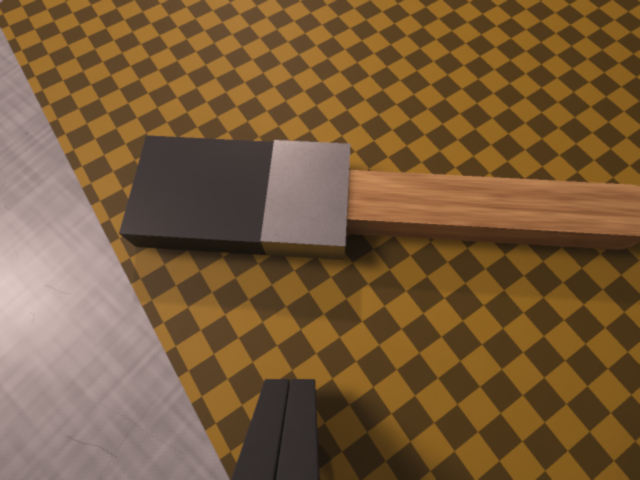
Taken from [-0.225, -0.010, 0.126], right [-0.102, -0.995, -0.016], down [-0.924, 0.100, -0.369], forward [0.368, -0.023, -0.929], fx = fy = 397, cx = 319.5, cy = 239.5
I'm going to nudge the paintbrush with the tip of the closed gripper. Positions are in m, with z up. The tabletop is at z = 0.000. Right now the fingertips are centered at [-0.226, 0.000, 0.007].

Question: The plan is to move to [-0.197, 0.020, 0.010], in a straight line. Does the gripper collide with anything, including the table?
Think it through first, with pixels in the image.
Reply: Path of the gripper's tip: [290, 402] to [216, 306]
Height above the table: 0.007 m to 0.010 m
Nothing is in the way.
Answer: No
